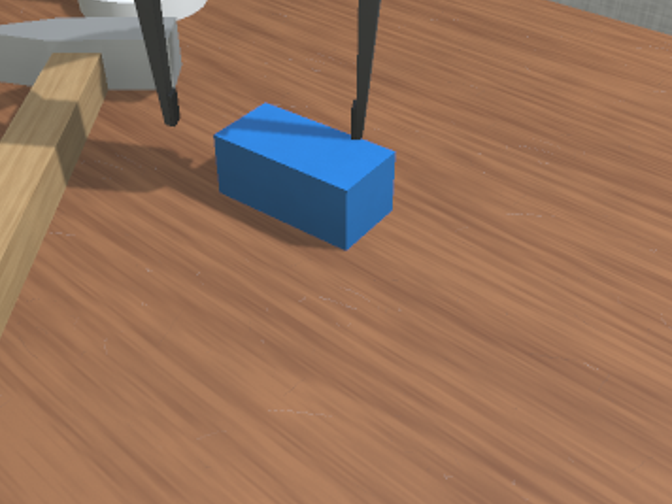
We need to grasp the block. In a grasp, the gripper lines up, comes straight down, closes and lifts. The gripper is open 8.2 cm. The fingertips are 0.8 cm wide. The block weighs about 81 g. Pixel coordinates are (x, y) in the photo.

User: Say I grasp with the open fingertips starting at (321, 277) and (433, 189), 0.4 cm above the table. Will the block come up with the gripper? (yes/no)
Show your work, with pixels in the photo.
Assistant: Way in: clear.
Between the pads: nothing. They close 0.2 cm to the side of it.
Answer: no
